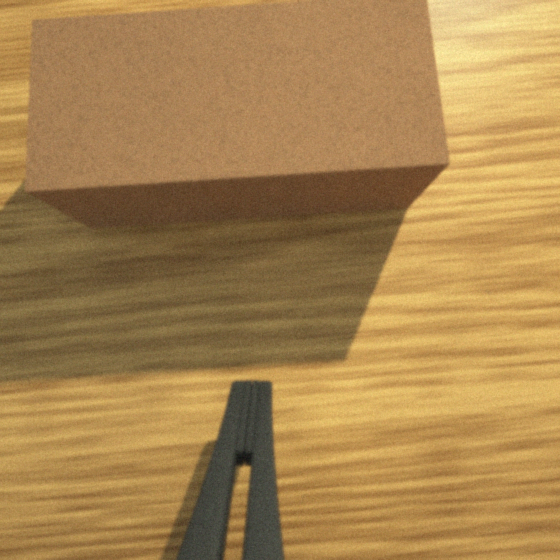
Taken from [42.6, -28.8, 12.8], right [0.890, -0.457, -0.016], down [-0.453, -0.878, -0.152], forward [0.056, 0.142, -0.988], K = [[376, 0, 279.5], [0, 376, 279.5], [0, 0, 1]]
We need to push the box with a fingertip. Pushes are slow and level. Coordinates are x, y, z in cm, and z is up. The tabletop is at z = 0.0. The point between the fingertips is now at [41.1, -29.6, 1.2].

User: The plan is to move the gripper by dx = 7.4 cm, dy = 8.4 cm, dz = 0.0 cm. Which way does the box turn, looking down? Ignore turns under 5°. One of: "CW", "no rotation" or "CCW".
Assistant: CCW

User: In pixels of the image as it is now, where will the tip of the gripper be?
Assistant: [335, 61]

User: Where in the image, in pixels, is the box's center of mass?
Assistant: [240, 123]
